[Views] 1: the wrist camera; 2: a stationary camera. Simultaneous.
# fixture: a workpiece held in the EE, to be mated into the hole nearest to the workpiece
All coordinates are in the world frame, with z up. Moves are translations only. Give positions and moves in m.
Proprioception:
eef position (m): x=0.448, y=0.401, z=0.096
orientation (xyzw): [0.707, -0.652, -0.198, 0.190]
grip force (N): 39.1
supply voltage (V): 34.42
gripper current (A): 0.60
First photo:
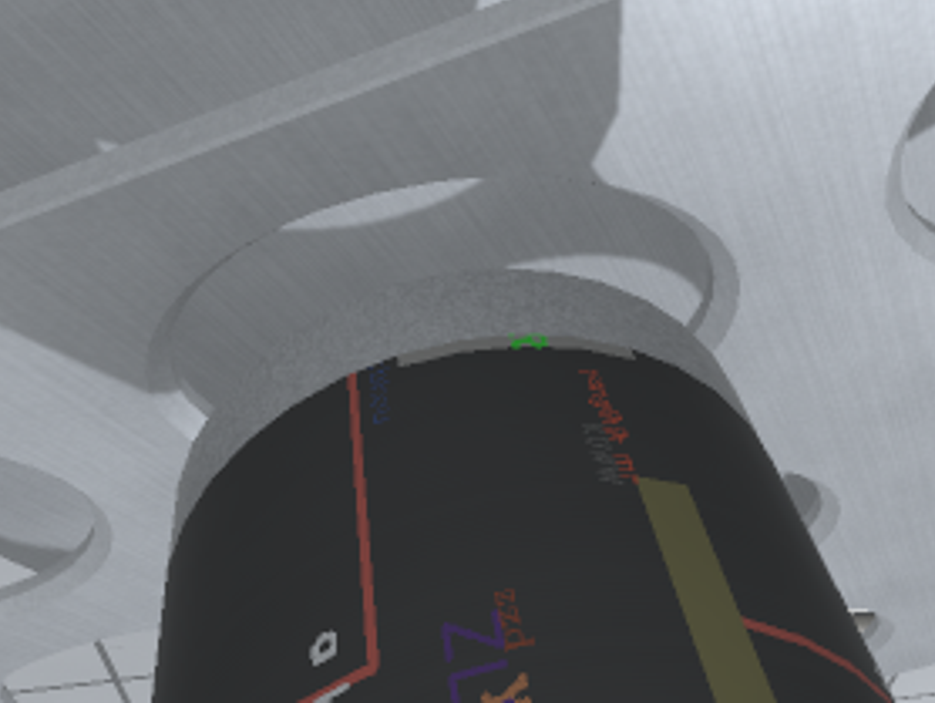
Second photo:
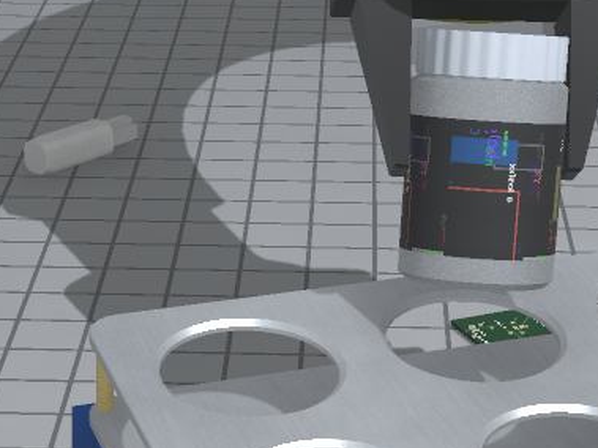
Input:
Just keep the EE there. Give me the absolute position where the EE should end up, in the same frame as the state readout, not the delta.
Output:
x=0.448, y=0.401, z=0.096
